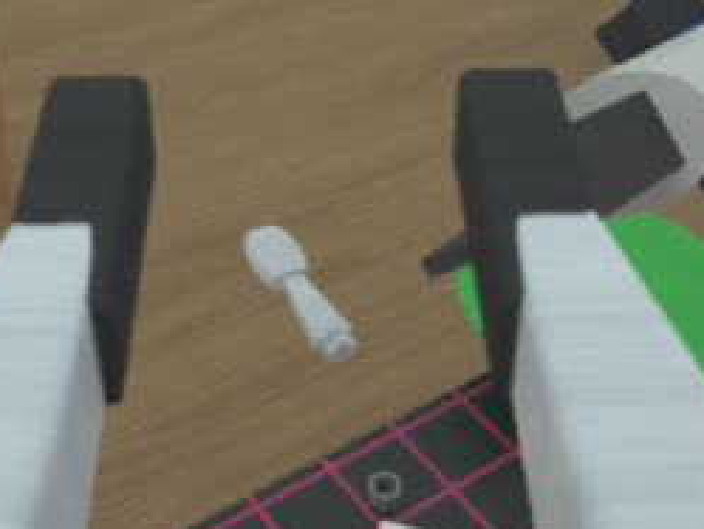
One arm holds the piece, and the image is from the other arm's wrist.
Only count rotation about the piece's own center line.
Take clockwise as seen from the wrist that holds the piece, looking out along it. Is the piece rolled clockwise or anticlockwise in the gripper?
anticlockwise
